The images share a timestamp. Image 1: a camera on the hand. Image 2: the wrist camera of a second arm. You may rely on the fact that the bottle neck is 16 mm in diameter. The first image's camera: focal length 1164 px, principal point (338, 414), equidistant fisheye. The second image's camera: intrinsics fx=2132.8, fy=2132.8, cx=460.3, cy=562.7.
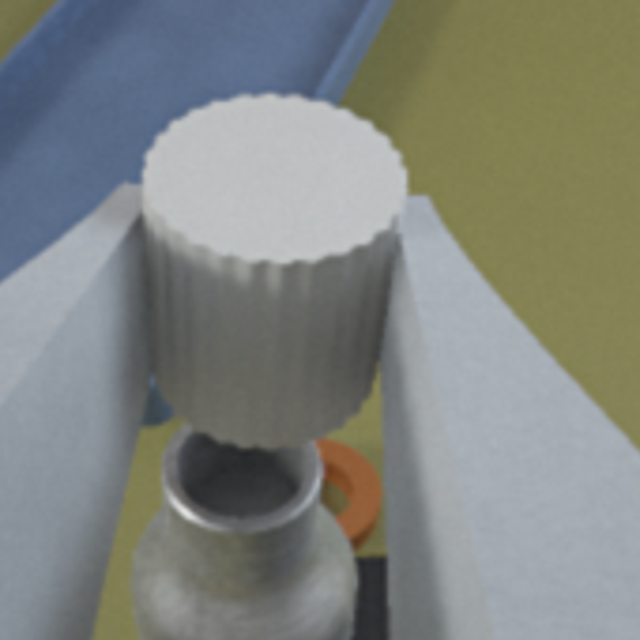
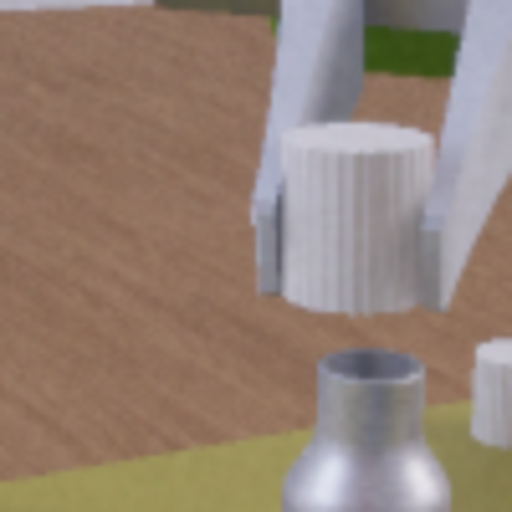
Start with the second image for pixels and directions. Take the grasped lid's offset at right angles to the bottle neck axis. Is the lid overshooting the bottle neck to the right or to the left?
left

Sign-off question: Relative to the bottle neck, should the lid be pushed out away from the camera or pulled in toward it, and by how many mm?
Out away from the camera, 3.2 mm

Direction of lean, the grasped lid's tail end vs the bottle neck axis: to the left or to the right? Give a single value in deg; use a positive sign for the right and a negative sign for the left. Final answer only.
-1
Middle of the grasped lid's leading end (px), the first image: (264, 359)
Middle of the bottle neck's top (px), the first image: (241, 464)
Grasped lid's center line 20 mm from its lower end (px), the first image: (274, 197)
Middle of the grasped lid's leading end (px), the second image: (356, 294)
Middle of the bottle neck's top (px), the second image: (371, 364)
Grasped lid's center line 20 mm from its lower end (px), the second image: (357, 156)
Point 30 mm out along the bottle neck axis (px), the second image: (379, 164)
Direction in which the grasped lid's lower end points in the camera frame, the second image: [-0.02, 0.93, 0.38]
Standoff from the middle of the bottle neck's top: 11.6 mm
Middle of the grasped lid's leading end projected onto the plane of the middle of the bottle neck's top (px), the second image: (354, 370)
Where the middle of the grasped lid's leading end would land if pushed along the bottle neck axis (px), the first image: (264, 437)

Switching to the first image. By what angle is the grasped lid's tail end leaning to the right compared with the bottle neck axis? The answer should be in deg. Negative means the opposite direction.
+2

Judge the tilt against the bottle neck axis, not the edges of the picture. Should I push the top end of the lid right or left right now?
Left

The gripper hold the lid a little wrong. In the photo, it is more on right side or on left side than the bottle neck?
Right side

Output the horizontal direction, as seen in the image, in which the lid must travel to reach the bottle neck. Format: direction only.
left
